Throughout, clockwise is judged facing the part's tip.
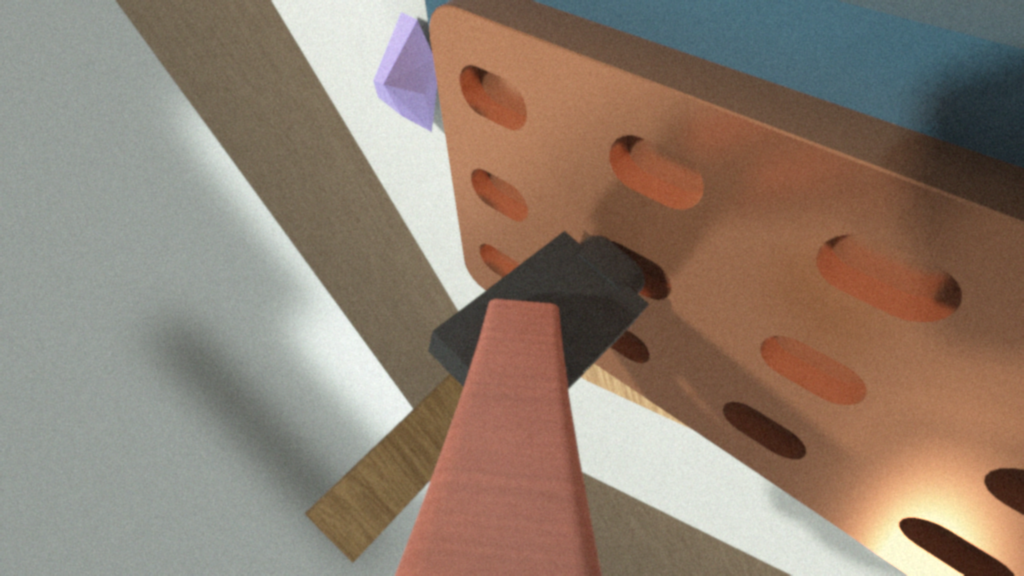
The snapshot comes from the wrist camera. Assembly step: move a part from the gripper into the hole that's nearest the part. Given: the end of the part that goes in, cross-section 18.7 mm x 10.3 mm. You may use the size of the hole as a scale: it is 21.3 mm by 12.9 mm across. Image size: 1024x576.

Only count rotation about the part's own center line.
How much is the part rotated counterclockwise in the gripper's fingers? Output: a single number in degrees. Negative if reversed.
15
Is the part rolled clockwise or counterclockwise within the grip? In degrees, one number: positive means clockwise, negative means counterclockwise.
-15
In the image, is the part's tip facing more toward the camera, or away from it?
away
